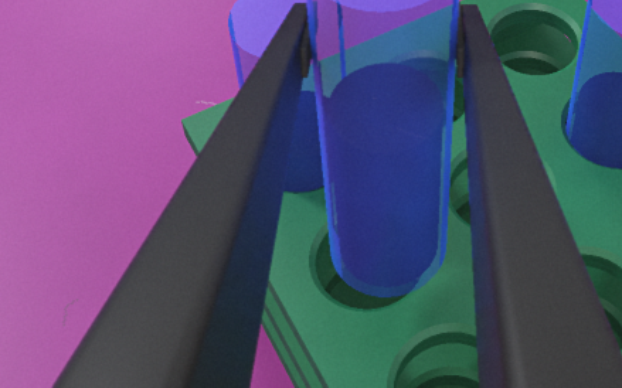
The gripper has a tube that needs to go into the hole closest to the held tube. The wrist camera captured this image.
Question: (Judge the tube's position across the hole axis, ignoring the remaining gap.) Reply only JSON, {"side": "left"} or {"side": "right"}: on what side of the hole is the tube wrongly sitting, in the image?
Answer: {"side": "right"}
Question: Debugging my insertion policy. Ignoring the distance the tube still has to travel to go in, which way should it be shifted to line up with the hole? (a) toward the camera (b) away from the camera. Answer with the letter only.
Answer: b
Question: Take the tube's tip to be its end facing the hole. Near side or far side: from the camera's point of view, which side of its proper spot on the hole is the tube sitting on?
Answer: Near side
